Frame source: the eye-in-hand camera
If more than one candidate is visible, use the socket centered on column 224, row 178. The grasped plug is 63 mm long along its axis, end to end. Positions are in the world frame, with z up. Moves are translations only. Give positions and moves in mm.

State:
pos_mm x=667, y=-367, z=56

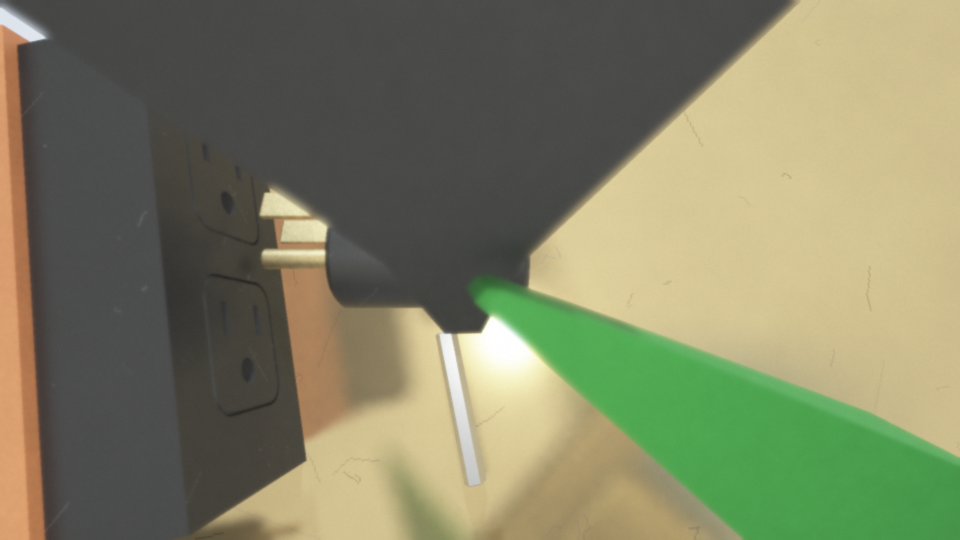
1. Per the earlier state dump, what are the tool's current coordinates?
x=667, y=-367, z=56
